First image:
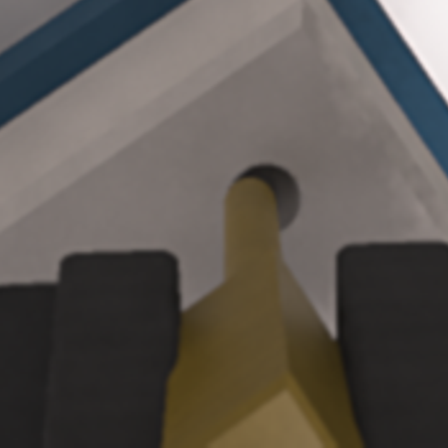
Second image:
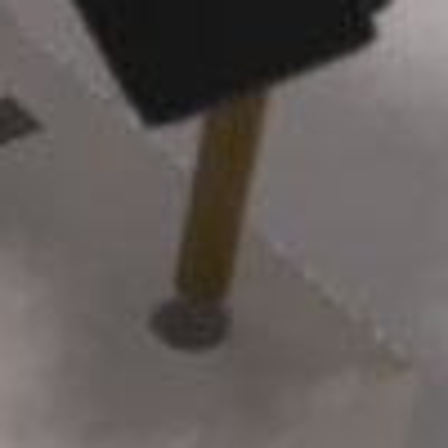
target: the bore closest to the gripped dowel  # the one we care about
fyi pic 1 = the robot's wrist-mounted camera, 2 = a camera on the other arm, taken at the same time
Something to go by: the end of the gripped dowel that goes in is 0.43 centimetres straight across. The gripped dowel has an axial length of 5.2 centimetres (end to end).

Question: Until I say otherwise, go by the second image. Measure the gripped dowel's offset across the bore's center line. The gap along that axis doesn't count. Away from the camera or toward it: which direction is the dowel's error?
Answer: Away from the camera.
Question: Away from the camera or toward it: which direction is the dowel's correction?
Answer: Toward the camera.
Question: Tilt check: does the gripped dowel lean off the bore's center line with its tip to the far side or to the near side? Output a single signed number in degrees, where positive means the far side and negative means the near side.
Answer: -3
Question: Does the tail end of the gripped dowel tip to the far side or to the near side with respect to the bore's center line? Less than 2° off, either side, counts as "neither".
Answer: Far side
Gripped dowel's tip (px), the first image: (249, 204)
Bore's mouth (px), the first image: (265, 201)
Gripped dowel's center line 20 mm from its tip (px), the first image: (255, 283)
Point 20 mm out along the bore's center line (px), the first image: (286, 316)
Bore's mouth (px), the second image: (192, 321)
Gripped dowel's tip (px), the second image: (200, 288)
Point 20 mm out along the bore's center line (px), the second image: (199, 101)
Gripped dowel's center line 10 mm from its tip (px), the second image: (222, 179)
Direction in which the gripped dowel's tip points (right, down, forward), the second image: [-0.12, 0.80, 0.59]
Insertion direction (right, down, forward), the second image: [0.01, 0.78, 0.62]
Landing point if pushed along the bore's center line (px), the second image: (199, 308)
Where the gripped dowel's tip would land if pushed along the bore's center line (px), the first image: (248, 194)
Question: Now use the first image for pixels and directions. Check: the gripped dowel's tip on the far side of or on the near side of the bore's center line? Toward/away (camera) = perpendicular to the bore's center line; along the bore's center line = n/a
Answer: Near side
